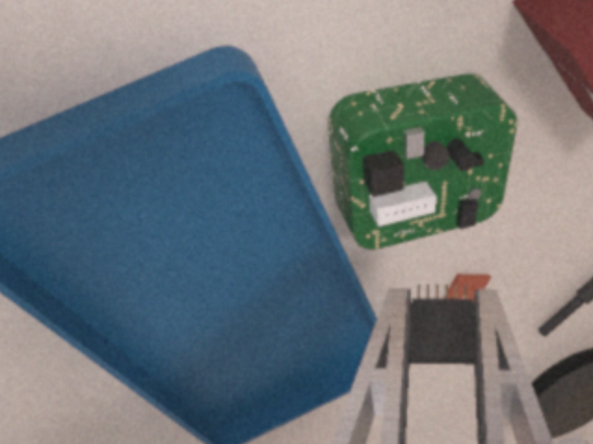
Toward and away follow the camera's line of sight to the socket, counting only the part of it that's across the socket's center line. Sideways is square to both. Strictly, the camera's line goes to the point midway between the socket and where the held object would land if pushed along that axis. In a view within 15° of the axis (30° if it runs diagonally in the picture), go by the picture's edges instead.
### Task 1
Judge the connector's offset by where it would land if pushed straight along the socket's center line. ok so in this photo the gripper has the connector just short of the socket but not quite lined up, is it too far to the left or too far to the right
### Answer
too far to the left
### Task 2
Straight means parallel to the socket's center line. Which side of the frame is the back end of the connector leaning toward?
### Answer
Left
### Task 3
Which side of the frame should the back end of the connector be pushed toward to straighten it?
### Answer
Right
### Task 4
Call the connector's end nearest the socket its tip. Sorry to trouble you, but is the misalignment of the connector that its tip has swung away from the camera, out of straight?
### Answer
Yes
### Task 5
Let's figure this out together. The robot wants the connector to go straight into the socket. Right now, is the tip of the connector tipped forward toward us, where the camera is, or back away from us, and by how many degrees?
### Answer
Back away from us, 12.4 degrees.
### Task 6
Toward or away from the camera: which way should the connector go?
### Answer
Away from the camera
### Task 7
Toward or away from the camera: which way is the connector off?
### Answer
Toward the camera
